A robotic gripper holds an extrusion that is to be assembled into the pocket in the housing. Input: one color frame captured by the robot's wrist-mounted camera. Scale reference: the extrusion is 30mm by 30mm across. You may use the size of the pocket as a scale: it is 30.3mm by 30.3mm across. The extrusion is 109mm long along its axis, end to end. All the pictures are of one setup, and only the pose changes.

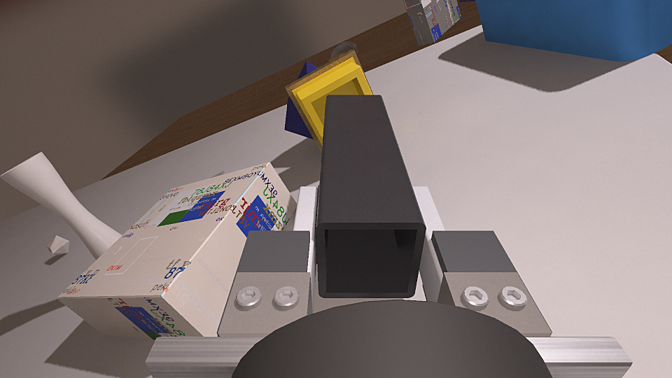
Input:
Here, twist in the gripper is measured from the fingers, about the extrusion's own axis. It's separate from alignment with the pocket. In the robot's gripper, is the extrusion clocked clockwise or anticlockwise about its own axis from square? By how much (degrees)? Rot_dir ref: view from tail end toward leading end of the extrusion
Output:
0 degrees
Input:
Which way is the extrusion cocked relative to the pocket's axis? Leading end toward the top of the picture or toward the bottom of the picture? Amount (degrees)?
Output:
7 degrees up
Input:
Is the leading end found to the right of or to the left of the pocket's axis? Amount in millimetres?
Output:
0.1 mm right
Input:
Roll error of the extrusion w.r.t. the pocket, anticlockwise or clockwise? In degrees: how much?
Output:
26 degrees clockwise
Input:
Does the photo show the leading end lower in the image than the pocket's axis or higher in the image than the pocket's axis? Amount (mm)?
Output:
0.1 mm higher

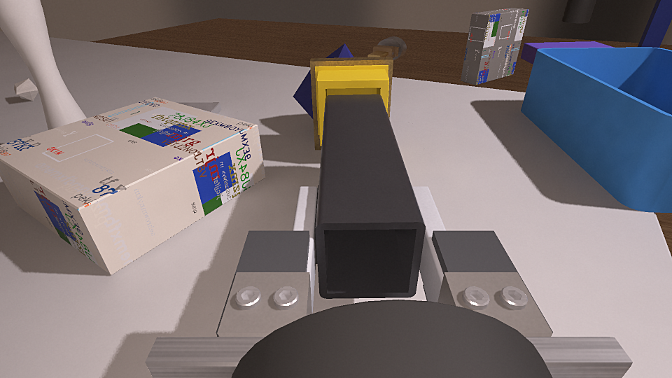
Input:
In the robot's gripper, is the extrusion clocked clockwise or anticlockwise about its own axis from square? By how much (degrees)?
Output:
1 degree anticlockwise
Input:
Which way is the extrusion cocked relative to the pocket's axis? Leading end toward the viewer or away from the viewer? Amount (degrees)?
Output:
0 degrees
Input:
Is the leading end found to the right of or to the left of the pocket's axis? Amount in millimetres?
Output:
0.1 mm left
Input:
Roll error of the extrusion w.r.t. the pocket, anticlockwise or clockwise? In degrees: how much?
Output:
0 degrees

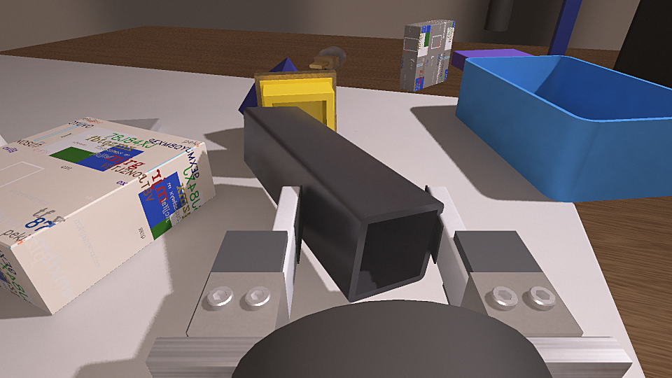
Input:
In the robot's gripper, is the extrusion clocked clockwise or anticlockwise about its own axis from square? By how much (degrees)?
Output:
7 degrees clockwise
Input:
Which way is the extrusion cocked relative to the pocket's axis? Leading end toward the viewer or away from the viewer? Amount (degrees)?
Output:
1 degree away
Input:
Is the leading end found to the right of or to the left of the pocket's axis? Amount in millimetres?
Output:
16.4 mm left
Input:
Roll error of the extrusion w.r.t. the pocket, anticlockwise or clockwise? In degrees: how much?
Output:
8 degrees clockwise
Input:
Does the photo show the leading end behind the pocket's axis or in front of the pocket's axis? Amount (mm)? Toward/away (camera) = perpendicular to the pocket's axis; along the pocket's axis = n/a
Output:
4.4 mm in front

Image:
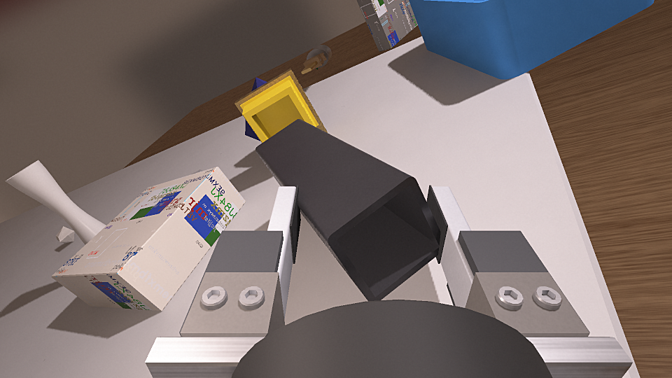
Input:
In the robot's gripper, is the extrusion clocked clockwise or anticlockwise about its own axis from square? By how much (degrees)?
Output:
30 degrees anticlockwise
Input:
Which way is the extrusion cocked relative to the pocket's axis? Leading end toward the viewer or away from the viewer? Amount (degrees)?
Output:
6 degrees away
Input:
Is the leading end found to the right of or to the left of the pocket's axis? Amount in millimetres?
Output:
3.9 mm right
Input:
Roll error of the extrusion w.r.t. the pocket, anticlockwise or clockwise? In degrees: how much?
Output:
0 degrees
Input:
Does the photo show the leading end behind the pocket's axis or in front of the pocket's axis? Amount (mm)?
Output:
1.7 mm in front

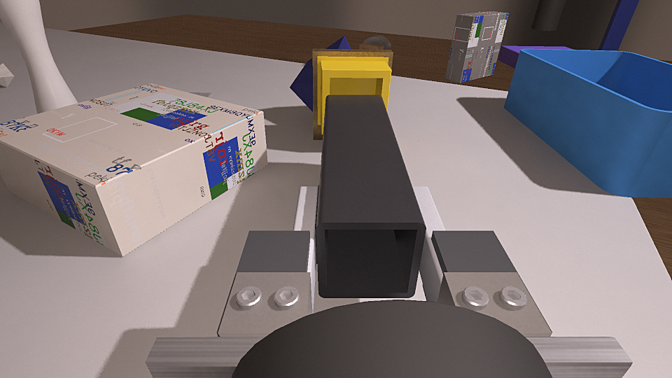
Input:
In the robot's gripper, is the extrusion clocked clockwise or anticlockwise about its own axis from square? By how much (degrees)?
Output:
0 degrees
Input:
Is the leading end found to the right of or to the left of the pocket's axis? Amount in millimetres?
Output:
3.9 mm left
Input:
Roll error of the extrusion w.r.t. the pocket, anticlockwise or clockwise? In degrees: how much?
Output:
1 degree anticlockwise
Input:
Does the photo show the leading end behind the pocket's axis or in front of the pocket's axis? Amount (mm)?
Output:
2.2 mm behind

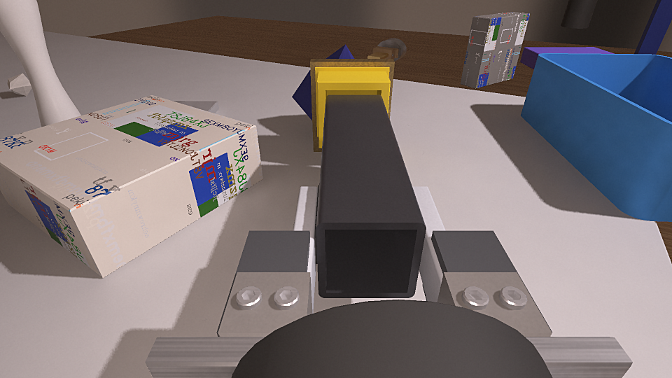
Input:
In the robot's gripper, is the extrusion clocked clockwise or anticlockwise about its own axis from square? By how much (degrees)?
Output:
0 degrees
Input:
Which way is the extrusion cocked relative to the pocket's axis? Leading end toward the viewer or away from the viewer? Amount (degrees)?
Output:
0 degrees
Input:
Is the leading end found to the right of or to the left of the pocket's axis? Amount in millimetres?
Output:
0.0 mm
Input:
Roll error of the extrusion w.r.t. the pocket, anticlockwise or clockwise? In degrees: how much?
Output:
0 degrees
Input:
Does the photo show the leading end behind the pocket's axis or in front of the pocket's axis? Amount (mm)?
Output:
0.0 mm

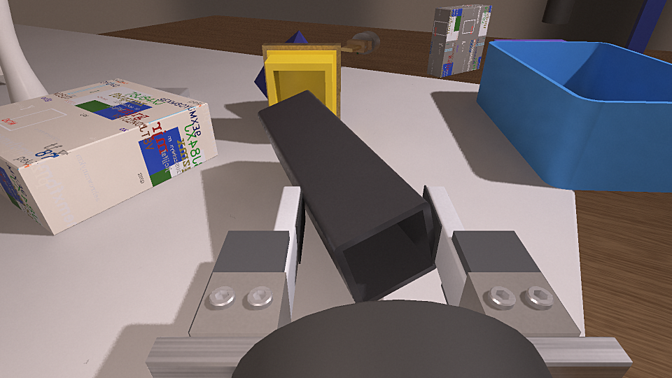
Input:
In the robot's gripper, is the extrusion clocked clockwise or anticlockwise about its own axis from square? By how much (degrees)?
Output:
17 degrees anticlockwise
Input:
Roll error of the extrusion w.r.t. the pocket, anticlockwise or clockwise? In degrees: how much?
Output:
17 degrees anticlockwise
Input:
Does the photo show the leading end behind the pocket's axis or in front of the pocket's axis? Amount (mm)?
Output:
5.3 mm behind

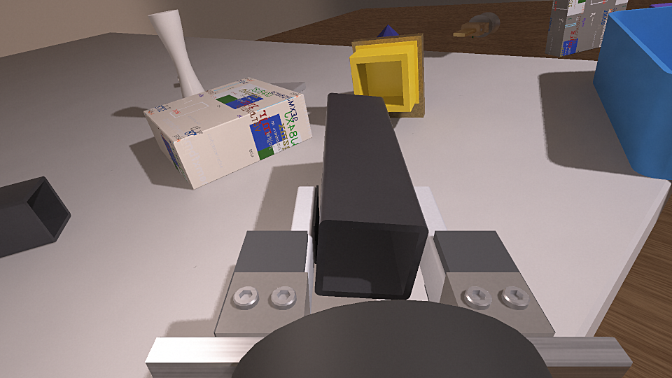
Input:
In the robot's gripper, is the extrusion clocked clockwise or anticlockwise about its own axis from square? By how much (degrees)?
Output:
5 degrees clockwise
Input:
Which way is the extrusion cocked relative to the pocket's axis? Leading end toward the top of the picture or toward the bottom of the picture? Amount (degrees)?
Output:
3 degrees down
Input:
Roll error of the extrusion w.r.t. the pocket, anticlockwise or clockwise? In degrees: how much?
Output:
14 degrees clockwise
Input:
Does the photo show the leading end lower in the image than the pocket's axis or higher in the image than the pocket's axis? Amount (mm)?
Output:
0.1 mm higher
